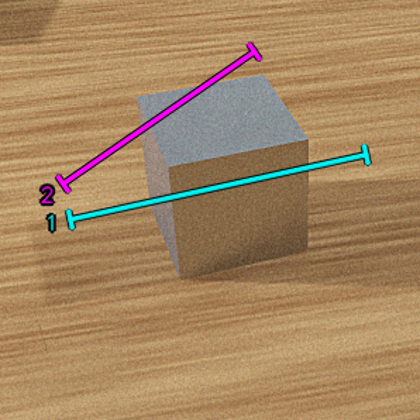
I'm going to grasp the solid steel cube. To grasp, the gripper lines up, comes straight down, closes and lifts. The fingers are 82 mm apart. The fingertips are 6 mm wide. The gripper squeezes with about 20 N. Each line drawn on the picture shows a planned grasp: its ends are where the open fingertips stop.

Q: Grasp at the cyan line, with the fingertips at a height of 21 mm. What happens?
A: It's held firmly, and lifts cleanly.
